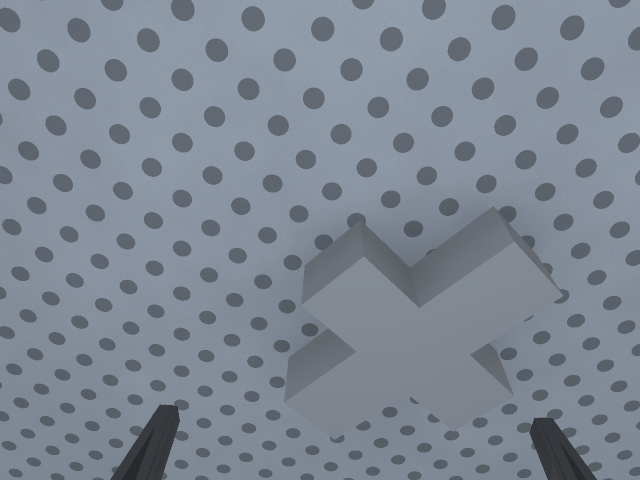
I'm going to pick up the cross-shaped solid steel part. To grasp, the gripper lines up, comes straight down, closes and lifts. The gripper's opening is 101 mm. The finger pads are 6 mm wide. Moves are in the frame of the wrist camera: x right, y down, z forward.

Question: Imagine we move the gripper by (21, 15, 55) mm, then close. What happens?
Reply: A finger catches its edge, and pushes it aside.
